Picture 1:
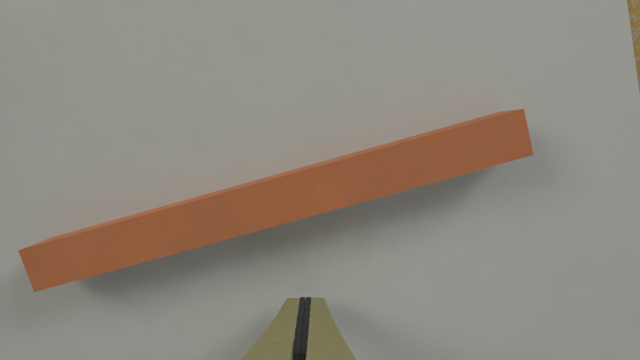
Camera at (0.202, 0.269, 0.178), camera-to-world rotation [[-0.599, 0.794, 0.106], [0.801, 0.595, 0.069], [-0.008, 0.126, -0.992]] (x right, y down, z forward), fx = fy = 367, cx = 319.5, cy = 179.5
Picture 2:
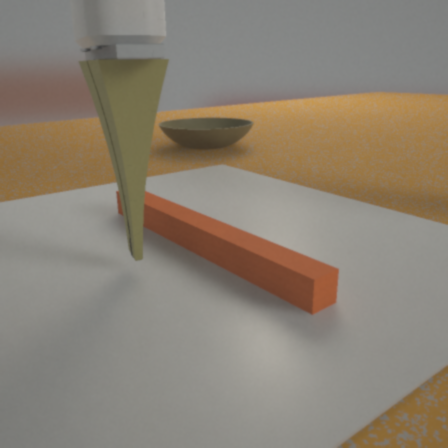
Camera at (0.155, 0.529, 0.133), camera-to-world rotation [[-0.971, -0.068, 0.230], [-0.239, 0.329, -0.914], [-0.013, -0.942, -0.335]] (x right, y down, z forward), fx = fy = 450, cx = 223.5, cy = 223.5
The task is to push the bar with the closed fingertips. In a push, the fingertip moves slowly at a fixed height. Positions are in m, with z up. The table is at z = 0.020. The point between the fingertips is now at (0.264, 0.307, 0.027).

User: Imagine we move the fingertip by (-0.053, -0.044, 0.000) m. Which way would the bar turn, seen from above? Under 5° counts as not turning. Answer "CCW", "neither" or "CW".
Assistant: CCW

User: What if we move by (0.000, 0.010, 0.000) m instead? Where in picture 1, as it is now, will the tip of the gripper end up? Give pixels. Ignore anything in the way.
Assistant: (324, 315)
